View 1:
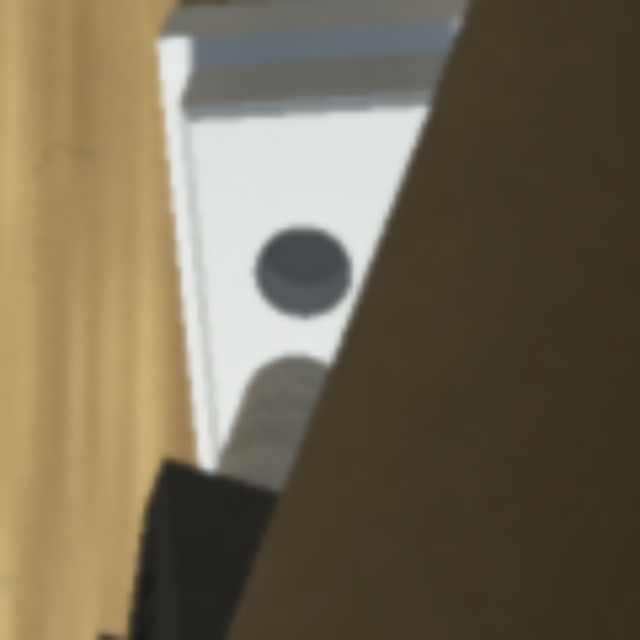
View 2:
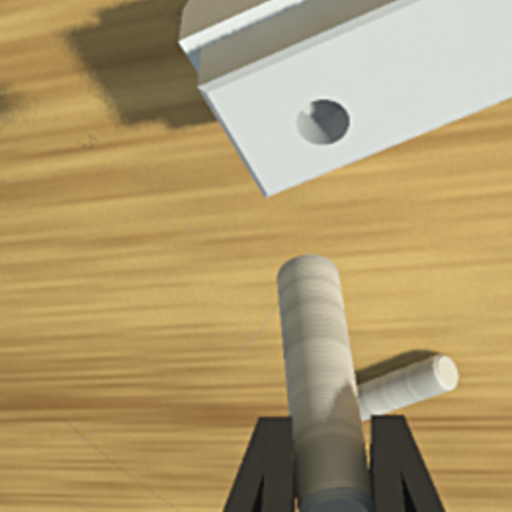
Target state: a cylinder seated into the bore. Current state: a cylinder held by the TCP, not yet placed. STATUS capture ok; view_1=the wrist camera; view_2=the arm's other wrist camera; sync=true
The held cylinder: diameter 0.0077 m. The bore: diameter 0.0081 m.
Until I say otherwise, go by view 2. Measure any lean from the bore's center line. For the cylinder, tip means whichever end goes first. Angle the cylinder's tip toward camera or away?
away
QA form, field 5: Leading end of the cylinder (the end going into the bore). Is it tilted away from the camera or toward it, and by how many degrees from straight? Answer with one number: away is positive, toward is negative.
-4°
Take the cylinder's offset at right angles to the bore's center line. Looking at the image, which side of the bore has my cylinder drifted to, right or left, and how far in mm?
Left, 3.7 mm
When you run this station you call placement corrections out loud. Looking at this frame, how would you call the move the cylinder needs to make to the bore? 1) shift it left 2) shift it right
2
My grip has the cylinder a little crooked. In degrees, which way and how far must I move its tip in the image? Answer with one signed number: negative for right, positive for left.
-2°
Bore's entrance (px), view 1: [303, 272]
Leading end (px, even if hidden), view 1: [300, 402]
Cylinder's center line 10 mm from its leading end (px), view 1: [281, 466]
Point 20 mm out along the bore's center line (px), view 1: [293, 363]
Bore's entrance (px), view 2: [323, 122]
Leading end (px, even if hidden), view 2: [307, 273]
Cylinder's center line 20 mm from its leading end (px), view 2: [322, 395]
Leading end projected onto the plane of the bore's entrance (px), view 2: [298, 124]
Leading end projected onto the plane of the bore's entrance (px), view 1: [316, 231]
